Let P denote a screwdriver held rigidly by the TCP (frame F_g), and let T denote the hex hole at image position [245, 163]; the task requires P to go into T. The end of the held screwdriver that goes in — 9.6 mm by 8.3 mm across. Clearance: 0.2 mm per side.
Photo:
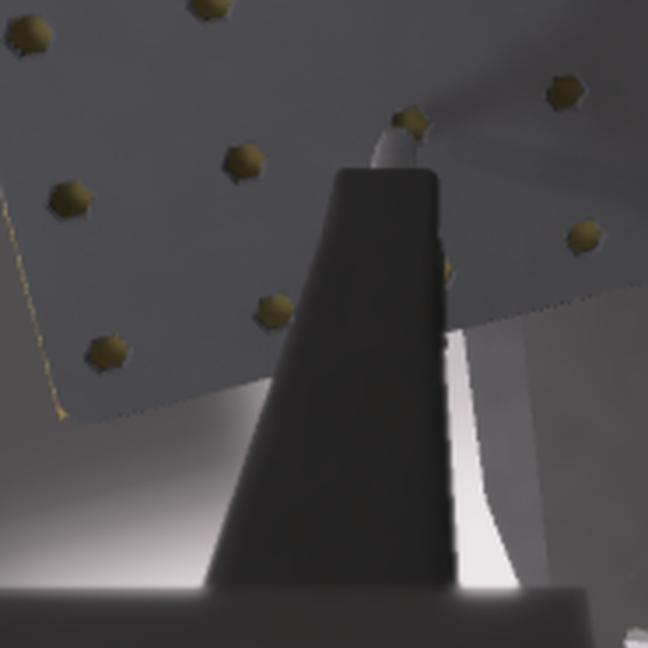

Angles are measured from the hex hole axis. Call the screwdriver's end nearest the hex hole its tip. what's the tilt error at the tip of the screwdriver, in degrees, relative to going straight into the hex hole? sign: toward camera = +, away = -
-10°
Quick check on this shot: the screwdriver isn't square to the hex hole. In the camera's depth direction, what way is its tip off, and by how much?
Away from the camera, 10°
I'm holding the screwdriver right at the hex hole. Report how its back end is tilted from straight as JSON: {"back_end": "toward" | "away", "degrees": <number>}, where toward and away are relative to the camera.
{"back_end": "toward", "degrees": 10}
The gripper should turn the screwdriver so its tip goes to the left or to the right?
So the tip goes to the left.
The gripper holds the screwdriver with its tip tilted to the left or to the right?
The tip is tilted to the right.
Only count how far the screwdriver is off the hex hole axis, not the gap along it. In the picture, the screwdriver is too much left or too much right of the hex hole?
Too much right
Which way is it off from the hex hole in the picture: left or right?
Right
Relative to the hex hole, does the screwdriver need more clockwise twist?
No.
